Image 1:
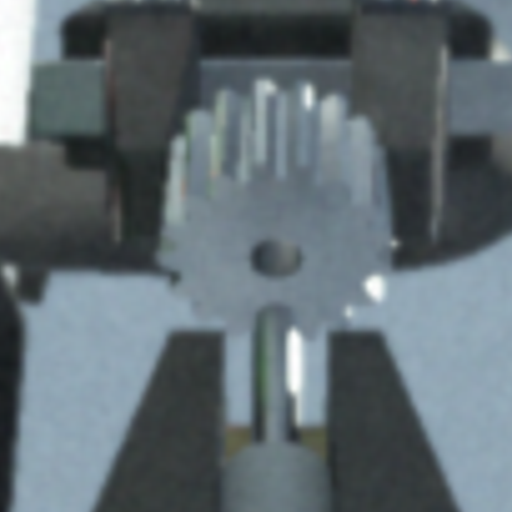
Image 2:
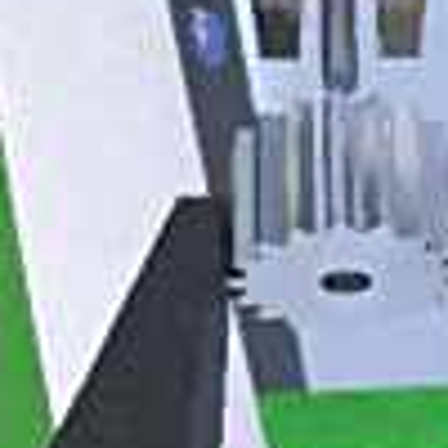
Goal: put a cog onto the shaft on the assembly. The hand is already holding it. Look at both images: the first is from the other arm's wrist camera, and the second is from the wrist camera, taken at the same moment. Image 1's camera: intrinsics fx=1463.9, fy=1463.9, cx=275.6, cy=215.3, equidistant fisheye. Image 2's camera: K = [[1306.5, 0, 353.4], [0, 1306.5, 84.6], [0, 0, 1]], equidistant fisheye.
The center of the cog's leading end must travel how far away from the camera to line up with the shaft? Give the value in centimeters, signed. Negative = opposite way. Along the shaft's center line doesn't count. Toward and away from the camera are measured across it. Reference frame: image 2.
-0.16

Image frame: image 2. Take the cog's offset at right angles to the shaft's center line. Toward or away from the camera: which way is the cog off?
Away from the camera

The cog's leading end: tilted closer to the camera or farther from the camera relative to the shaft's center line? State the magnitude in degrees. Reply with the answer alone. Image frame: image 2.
closer, 8 degrees

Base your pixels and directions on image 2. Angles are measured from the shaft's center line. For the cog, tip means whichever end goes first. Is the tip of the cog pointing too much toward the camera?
Yes
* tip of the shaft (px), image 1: (276,320)
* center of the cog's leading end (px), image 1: (276,258)
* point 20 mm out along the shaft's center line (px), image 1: (276,238)
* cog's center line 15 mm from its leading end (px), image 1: (277,191)
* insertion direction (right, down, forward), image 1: [0.00, 0.50, -0.87]
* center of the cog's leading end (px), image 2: (341,155)
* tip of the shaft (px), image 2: (340,84)
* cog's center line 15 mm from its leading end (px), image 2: (345,250)
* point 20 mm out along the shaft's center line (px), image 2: (342,192)
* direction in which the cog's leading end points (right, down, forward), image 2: [-0.03, -0.81, 0.58]
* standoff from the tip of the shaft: 1.21 cm
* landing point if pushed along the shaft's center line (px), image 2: (340,91)
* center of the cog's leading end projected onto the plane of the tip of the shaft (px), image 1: (276,309)

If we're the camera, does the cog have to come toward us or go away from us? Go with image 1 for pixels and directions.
away from us
